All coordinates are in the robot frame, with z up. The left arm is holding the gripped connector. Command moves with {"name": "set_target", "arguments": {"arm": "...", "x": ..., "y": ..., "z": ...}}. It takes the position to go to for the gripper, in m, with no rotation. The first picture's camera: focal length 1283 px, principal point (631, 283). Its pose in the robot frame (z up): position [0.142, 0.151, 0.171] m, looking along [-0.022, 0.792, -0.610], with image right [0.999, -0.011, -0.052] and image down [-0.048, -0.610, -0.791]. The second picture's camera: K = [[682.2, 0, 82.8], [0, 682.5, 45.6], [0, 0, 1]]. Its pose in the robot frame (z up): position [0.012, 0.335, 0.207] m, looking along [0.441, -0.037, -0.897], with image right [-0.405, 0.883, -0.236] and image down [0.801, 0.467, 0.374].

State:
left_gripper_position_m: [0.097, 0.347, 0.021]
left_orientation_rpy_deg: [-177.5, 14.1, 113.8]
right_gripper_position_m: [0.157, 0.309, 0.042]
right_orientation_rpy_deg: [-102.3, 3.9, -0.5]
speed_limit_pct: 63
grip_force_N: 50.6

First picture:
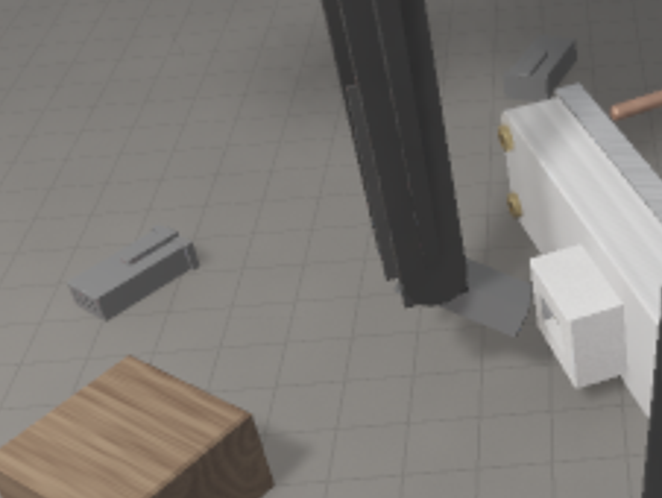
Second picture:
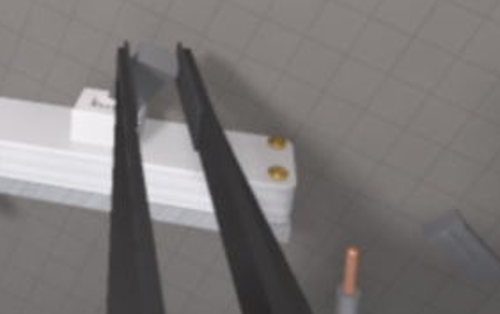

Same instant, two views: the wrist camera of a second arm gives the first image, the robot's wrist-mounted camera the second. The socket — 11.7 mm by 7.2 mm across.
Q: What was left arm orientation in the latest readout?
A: [-177.5, 14.1, 113.8]
